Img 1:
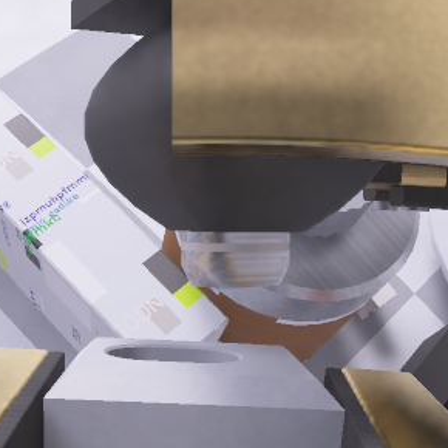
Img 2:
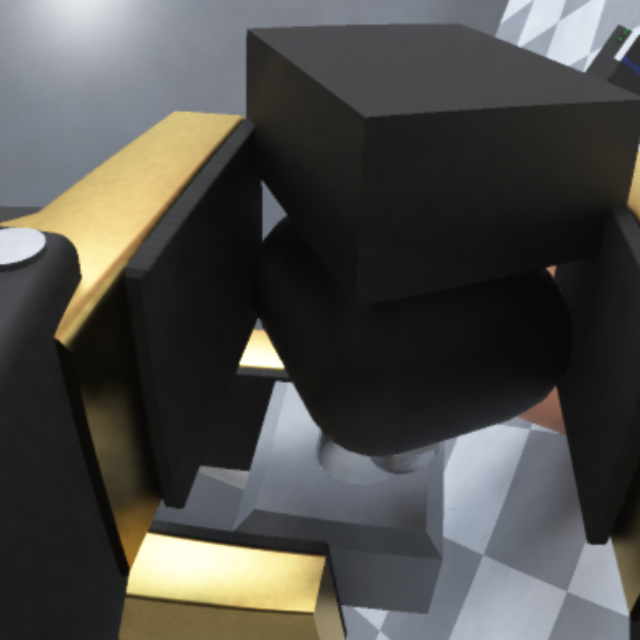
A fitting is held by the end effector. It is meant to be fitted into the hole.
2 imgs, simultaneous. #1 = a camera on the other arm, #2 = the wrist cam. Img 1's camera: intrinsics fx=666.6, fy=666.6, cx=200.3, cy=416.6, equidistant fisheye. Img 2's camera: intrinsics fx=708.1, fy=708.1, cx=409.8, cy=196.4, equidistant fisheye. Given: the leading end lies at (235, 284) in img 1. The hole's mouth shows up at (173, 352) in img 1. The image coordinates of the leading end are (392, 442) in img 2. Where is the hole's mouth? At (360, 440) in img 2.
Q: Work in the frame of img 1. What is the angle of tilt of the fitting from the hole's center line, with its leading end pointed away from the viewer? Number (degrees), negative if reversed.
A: 2.3
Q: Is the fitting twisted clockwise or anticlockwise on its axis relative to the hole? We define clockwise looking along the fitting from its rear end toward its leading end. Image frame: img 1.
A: anticlockwise
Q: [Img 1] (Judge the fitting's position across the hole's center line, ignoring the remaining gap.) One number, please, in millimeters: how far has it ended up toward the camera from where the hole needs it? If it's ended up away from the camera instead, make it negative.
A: -4.4 mm
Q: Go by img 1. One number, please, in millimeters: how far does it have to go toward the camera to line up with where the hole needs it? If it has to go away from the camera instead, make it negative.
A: +4.4 mm
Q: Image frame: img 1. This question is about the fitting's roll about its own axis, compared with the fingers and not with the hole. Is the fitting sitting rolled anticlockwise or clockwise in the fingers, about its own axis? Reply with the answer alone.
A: anticlockwise
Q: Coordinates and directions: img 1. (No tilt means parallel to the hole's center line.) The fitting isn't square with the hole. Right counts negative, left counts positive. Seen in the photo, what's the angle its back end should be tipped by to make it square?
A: -3.0°
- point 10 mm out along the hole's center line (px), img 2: (365, 385)
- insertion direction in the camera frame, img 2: [-0.11, 0.89, 0.45]
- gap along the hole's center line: 7.6 mm
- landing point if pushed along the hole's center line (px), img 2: (387, 483)
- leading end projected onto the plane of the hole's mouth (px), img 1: (231, 349)
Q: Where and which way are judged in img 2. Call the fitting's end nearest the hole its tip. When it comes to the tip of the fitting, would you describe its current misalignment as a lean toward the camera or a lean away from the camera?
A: Toward
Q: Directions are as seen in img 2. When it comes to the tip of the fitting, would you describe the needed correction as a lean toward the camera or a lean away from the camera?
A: Away
